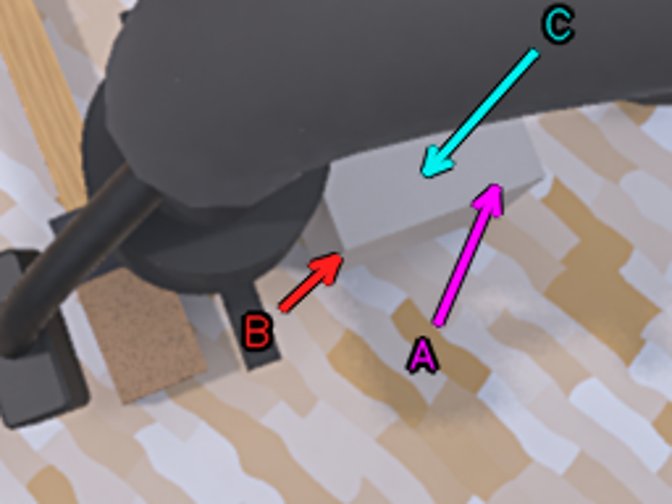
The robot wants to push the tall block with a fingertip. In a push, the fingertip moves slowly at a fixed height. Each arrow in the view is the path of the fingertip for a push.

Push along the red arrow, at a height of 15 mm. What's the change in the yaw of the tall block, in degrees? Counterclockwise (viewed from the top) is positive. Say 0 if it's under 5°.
0
